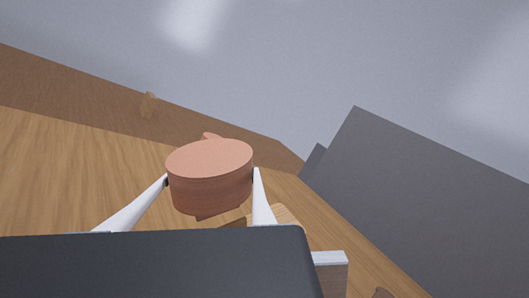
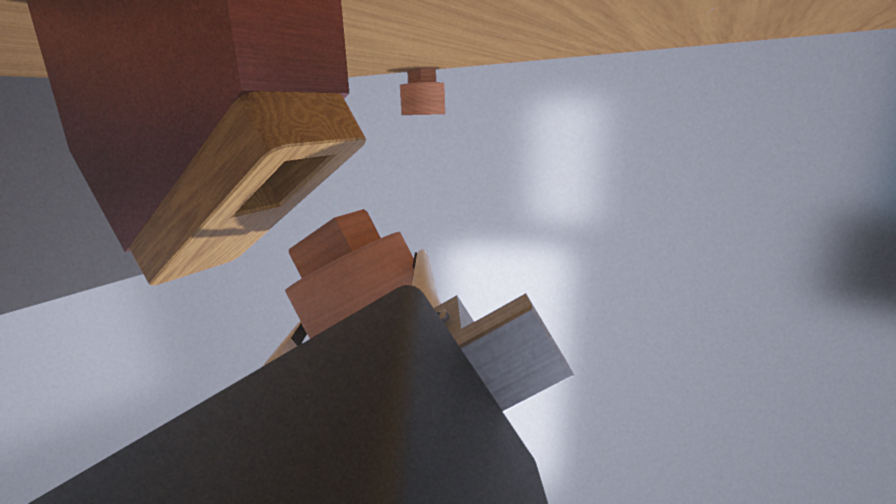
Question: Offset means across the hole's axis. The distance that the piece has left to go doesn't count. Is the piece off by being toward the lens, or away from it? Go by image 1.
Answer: Away from the lens, 30 mm.
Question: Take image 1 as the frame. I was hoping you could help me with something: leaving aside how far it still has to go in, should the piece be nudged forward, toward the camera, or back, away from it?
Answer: forward
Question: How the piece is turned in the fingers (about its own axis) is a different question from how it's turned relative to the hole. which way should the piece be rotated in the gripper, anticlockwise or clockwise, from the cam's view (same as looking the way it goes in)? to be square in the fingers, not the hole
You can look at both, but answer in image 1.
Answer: clockwise
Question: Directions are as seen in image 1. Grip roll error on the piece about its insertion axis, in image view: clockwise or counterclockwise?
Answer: counterclockwise
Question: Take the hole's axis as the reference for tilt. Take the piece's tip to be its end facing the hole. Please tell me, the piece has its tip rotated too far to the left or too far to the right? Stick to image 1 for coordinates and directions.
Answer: Too far to the left.
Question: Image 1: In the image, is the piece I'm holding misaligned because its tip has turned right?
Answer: No
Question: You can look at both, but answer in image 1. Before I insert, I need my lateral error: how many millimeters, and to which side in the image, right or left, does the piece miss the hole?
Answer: 15 mm, right
